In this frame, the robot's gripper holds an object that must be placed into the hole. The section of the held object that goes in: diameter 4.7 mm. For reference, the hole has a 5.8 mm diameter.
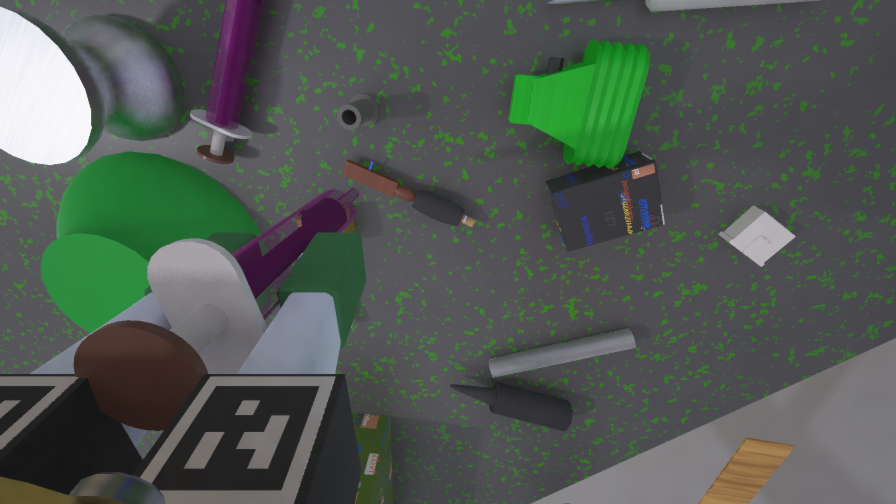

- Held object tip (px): [354, 193]
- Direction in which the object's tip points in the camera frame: [0.02, -0.35, 0.94]
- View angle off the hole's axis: 19°
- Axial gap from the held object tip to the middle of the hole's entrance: 21 mm

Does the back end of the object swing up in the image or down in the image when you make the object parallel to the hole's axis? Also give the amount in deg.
Down, 6°

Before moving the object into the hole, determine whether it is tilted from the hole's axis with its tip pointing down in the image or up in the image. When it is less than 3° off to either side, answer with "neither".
Down
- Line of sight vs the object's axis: 19°
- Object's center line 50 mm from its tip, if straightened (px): [300, 253]

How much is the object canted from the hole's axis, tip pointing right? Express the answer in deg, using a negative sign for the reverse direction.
-3

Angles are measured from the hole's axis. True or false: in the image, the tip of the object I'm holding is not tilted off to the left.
False
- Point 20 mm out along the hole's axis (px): [332, 125]
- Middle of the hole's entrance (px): [348, 117]

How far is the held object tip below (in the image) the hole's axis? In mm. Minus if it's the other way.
24

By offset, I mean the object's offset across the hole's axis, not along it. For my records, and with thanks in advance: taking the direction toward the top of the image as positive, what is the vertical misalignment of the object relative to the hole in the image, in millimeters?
-24 mm
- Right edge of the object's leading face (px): [359, 193]
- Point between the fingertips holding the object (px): [291, 258]
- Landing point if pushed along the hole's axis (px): [368, 177]

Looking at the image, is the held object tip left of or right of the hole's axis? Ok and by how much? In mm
Right, 5 mm

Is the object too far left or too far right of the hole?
right
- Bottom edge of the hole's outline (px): [349, 125]
